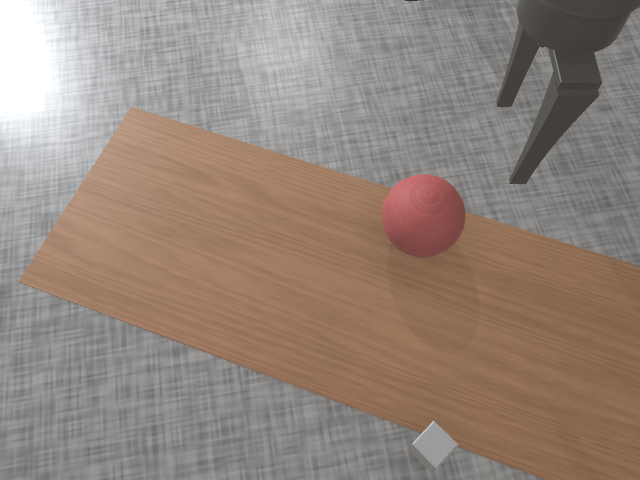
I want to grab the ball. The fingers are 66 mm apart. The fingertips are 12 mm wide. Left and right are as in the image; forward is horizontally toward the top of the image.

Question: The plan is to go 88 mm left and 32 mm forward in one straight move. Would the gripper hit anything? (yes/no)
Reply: no
